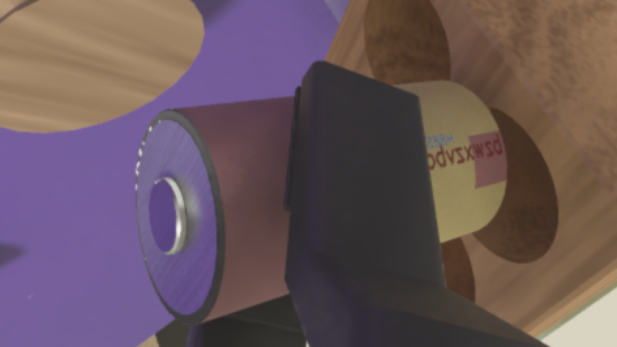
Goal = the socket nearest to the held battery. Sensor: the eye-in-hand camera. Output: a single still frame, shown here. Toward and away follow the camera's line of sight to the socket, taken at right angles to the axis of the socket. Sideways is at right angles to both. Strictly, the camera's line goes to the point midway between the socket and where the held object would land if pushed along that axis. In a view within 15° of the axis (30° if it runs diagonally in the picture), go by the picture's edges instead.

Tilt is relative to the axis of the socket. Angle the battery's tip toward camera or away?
toward
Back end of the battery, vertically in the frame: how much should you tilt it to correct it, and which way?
6°, down
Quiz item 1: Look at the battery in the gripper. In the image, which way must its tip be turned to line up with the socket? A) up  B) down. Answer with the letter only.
A
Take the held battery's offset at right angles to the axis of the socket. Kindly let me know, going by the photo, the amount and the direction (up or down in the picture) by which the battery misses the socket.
Up, 7.0 mm
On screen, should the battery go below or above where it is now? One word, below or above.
below
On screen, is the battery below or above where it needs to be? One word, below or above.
above
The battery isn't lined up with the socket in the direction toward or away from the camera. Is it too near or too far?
Too far
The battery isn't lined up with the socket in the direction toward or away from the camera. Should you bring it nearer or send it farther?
Nearer
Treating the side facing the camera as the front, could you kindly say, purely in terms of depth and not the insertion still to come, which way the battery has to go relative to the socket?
Toward the front
